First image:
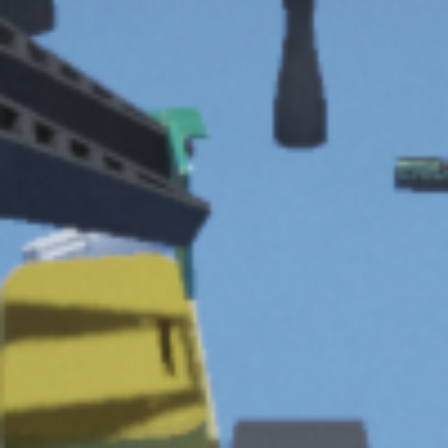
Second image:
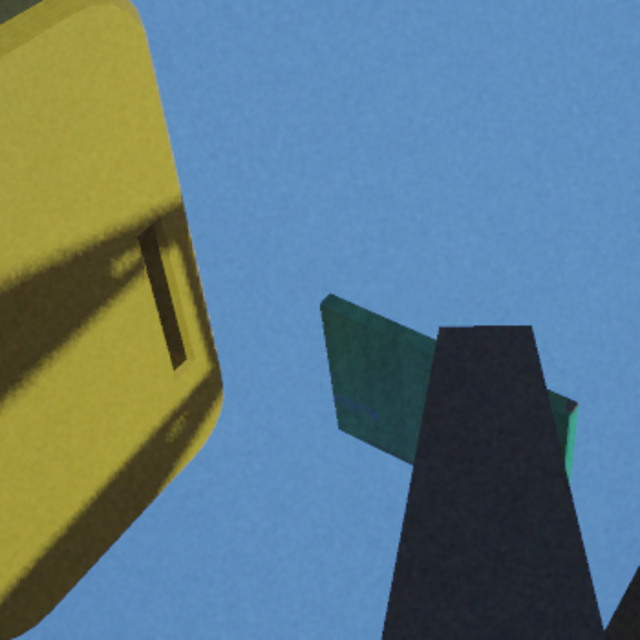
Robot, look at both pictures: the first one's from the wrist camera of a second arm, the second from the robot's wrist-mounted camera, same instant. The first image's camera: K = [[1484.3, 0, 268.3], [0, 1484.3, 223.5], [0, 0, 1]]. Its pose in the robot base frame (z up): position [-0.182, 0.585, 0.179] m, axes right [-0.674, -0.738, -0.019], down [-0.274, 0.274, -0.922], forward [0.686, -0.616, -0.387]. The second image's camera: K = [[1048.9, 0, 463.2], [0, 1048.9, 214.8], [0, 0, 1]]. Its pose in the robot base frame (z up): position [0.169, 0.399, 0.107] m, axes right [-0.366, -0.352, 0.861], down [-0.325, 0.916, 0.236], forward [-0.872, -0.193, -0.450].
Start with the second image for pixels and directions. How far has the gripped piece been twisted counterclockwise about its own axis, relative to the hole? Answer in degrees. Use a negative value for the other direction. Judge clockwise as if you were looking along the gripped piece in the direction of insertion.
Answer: 2
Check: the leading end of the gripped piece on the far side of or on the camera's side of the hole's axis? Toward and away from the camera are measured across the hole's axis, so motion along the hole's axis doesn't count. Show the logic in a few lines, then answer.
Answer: The second image: leading end at (333, 364), hole at (168, 303)
The first image: leading end at (183, 272), hole at (166, 346)
Let g be the gap along the axis, d the offset away from the second image's camera, and s the offset downward in the second image
s ≈ -1.9 mm
In the second image it looks 21.0 mm out along the axis: 0.83 g + 0.56 d = 21.0
In the first image it looks 16.3 mm out along the axis: 0.82 g - 0.46 d - 0.34 s = 16.3
Solving: g = 21.9 mm, d = 5.0 mm
So: far side
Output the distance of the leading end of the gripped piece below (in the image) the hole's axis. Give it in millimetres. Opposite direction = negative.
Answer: -1.9
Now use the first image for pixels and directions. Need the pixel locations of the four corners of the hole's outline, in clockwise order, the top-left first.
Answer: (156, 318), (167, 317), (176, 376), (164, 377)
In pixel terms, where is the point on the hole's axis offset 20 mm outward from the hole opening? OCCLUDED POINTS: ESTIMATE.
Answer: (162, 273)
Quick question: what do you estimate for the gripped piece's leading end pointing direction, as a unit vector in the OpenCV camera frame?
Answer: [0.00, 0.87, 0.50]
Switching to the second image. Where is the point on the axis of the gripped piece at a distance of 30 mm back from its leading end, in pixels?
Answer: (552, 467)
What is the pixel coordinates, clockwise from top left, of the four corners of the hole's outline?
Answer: (141, 238), (157, 225), (191, 360), (178, 373)
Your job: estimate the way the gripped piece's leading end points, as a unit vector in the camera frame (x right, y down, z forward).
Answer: [-0.87, -0.33, 0.37]
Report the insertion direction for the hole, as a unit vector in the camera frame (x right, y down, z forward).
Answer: [-0.87, -0.33, 0.37]
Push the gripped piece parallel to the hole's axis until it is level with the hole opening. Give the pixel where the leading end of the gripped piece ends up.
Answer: (195, 299)
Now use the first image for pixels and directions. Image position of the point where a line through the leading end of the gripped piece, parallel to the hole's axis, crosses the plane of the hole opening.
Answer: (186, 352)
